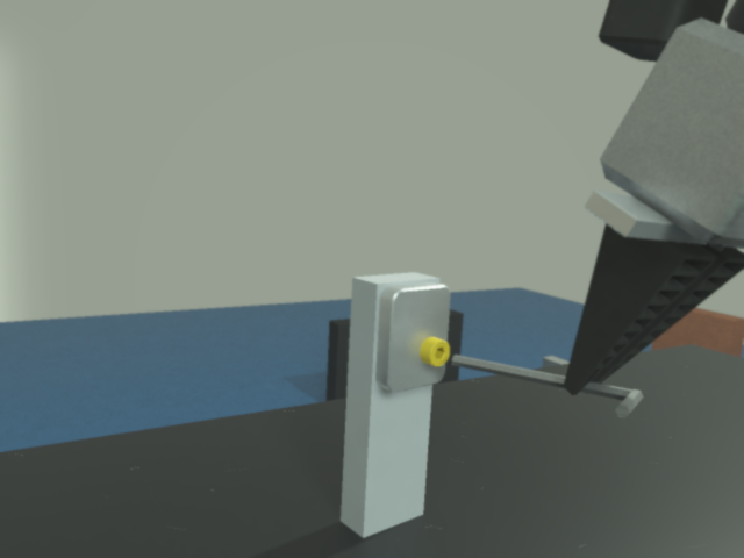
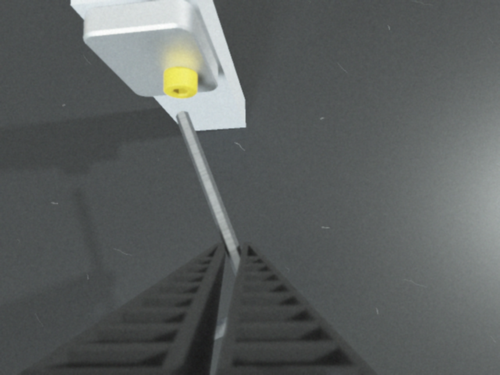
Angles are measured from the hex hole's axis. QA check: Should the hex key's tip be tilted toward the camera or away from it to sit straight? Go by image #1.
The tip should be tilted 19° away from the camera.
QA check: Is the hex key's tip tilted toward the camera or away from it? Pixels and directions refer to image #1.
The tip is tilted 19° toward the camera.
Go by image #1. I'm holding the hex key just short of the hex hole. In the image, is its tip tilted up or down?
Down
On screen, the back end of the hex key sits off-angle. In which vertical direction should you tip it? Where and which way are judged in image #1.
Down
